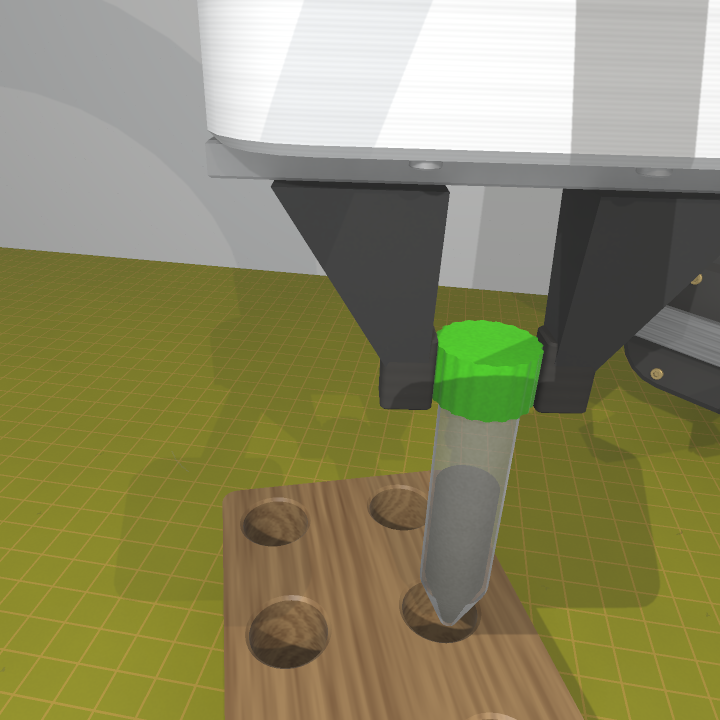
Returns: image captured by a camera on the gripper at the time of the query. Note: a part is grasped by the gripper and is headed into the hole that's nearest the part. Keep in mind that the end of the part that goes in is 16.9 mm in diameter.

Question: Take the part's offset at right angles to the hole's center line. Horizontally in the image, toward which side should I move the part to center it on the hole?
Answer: The left.
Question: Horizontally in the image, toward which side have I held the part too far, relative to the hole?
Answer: The right.
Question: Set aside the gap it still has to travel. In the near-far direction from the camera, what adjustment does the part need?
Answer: Move it farther from the camera.
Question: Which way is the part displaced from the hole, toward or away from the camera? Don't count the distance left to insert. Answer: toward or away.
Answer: toward
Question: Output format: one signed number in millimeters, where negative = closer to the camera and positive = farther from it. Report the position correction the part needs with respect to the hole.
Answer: 3.4
